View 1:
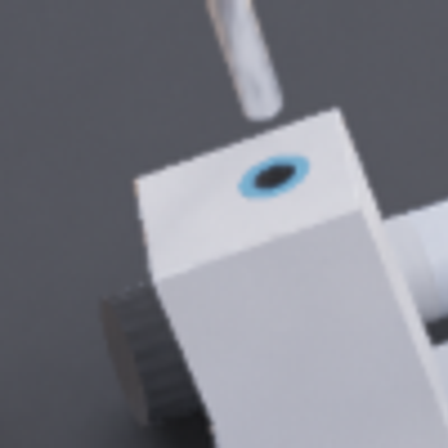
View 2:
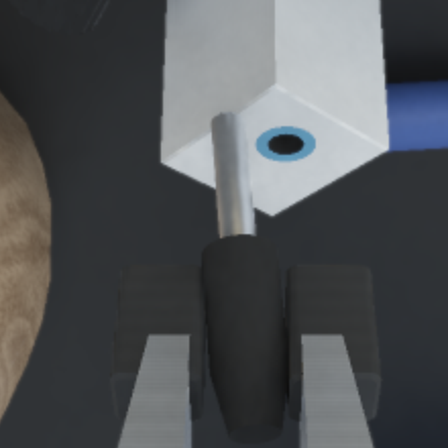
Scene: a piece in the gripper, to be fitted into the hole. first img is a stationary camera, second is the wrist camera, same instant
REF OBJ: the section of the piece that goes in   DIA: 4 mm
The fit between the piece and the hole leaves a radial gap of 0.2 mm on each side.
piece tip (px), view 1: x=265, y=111
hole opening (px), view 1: x=274, y=176
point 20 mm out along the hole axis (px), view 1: x=204, y=2
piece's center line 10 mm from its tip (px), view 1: x=236, y=26
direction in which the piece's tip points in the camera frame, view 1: [0.23, 0.69, 0.68]
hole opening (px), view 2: x=285, y=144
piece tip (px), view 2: x=227, y=118
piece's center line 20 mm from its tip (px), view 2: x=240, y=270
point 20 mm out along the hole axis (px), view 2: x=288, y=289
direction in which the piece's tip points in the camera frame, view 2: [-0.08, -0.89, 0.45]
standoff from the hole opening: 1.5 mm
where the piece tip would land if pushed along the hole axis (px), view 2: x=227, y=108
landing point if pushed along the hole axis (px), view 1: x=270, y=123
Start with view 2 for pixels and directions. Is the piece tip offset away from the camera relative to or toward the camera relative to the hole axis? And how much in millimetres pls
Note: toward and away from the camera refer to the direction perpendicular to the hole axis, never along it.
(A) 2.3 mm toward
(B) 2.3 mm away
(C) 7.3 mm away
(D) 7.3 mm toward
D
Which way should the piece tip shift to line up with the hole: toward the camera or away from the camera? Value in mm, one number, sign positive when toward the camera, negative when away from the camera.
-7.3
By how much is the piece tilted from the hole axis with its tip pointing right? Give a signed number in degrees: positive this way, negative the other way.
-5
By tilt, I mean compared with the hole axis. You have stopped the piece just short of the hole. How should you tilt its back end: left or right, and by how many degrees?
Left, 5°
